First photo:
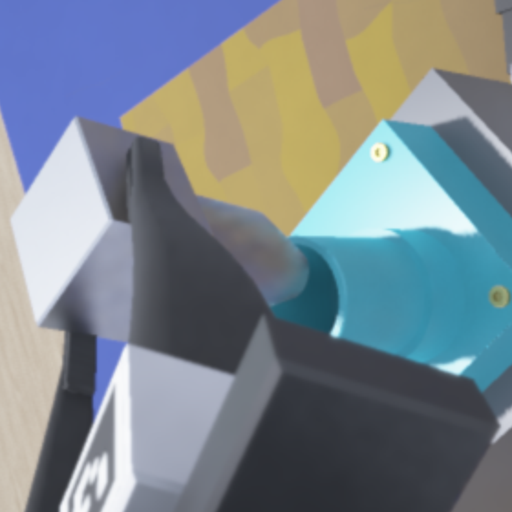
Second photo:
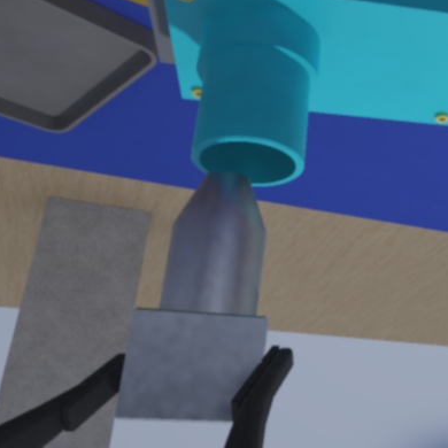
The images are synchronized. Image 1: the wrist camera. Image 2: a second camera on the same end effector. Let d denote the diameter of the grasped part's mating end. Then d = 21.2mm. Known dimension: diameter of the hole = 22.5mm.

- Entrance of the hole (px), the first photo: (295, 299)
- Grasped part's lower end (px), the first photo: (291, 274)
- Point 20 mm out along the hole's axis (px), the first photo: (224, 301)
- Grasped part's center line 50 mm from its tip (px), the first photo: (78, 224)
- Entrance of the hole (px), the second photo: (248, 163)
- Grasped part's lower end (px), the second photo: (228, 176)
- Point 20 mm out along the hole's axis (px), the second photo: (239, 241)
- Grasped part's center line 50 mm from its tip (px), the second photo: (196, 394)
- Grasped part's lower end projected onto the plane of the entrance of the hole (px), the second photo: (229, 167)
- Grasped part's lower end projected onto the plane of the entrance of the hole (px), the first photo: (300, 274)
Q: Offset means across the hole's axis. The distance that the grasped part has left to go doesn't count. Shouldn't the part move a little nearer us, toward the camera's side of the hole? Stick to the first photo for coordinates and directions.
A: No
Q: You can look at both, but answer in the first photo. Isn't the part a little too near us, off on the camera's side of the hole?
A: Yes
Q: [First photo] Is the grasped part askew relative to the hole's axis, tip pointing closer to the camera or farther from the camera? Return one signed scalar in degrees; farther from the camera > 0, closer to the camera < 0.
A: -6
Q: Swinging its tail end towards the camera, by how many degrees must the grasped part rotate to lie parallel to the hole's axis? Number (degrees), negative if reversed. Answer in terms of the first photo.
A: +6
